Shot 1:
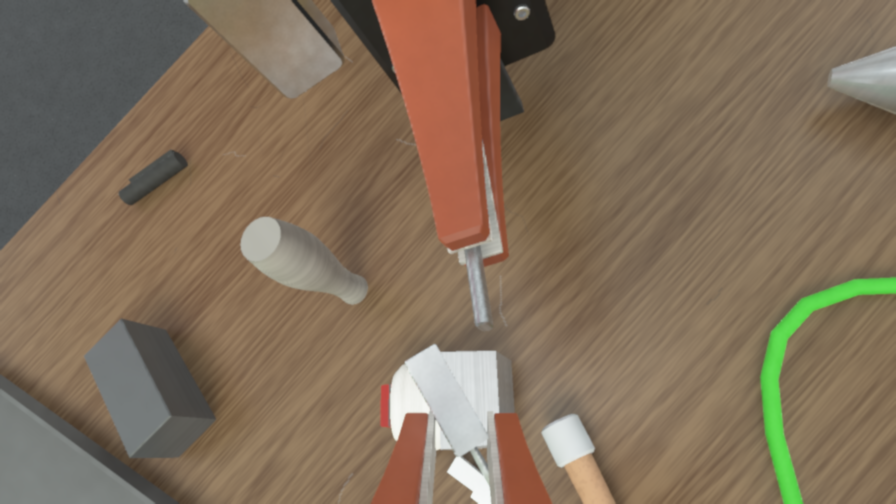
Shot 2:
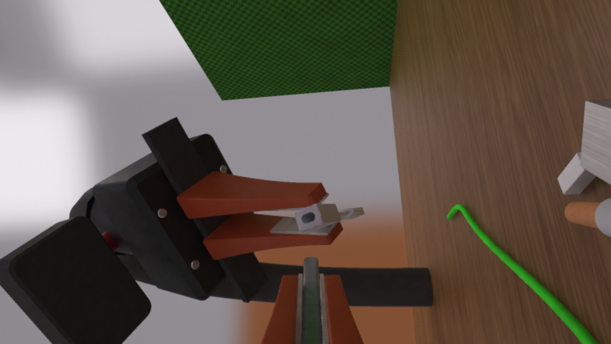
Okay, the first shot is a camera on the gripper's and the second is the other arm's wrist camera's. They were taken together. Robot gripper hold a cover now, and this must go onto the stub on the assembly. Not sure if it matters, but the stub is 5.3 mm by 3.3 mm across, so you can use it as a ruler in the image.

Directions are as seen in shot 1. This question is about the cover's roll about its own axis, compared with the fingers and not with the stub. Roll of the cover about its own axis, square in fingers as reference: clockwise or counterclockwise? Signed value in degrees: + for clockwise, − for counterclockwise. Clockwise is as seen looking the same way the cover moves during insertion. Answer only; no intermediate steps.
5

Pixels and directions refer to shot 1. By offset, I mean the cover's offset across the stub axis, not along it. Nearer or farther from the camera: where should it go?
nearer

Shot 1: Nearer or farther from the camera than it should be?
farther

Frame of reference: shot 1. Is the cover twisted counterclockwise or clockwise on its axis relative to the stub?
Clockwise

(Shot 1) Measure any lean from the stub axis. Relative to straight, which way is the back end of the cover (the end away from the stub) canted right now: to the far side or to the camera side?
Far side

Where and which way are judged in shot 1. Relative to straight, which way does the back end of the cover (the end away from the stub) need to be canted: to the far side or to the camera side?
Camera side

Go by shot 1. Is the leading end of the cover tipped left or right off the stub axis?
Left

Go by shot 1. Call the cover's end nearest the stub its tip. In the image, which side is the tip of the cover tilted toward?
Left
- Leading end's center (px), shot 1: [419, 354]
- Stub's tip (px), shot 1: [484, 327]
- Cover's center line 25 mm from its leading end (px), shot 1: [478, 458]
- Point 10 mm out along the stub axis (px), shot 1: [491, 373]
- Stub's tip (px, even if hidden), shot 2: [311, 260]
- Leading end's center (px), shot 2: [308, 217]
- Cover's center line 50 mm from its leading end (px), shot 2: [346, 214]
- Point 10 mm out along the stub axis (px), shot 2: [310, 249]
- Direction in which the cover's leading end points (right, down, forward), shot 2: [-0.38, -0.08, -0.92]
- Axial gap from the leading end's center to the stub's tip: 2.5 mm
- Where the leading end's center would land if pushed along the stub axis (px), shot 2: [308, 220]
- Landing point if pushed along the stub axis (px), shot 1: [418, 343]

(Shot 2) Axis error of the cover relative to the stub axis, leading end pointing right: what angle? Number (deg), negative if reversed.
-22

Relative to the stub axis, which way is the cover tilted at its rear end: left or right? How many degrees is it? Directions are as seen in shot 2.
Right, 22°
